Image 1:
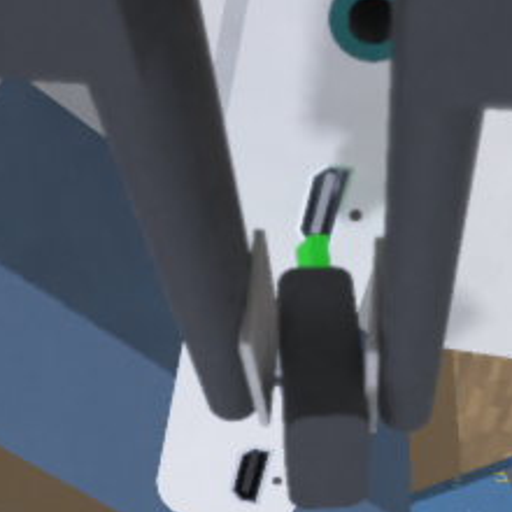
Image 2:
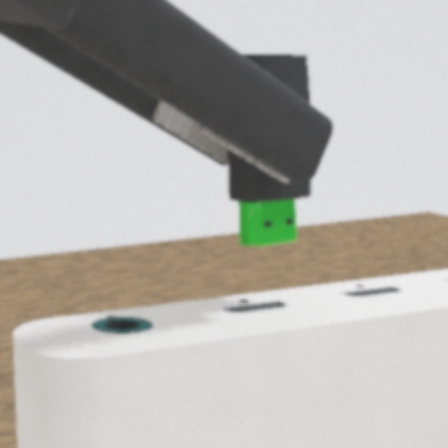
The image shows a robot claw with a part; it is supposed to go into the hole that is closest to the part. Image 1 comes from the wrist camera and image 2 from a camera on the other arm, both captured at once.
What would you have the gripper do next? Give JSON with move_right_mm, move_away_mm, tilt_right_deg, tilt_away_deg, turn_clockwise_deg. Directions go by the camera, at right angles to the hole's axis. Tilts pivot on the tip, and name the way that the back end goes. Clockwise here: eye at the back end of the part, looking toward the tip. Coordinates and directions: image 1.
{"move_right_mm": 0.6, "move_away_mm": -3.0, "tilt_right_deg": -6, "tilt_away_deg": -1, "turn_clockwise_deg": 13}
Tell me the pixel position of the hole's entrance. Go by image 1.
[322, 207]
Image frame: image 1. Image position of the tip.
[311, 274]
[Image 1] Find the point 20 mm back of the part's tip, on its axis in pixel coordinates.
[319, 366]
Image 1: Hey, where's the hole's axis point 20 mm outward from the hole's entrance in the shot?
[315, 283]
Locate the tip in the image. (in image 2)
[271, 242]
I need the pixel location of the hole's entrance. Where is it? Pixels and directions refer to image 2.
[256, 307]
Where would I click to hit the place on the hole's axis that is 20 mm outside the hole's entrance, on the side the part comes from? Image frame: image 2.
[259, 213]
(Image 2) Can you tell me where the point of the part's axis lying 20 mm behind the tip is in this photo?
[269, 144]
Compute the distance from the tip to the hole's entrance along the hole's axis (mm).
13.6 mm
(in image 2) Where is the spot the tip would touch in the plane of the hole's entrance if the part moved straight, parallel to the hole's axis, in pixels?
[269, 306]
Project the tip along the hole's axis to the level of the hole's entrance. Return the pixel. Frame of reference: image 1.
[316, 223]
